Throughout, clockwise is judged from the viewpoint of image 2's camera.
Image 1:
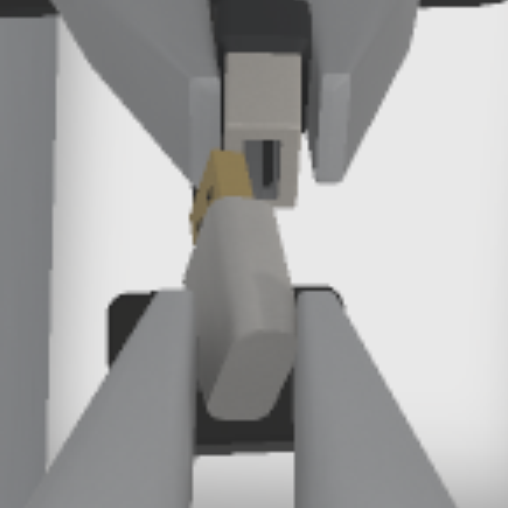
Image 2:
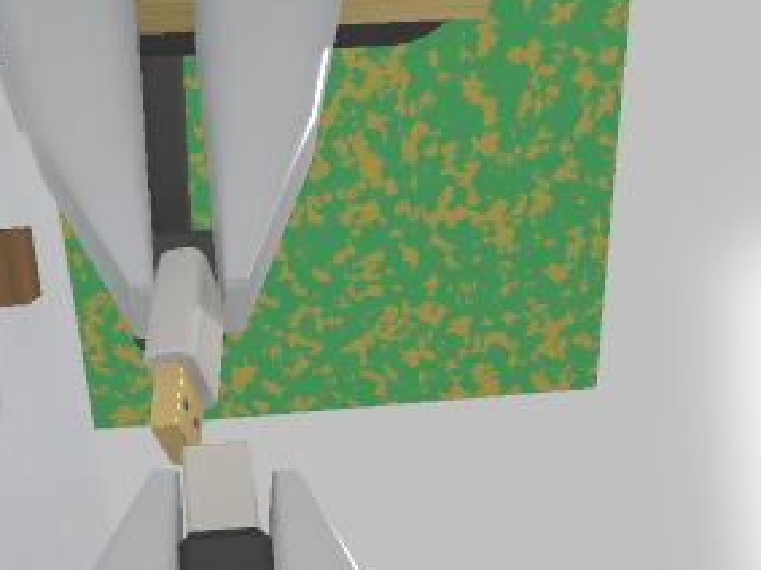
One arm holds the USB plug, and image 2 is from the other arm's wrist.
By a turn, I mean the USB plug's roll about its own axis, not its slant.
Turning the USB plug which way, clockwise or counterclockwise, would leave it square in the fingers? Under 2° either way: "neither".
clockwise
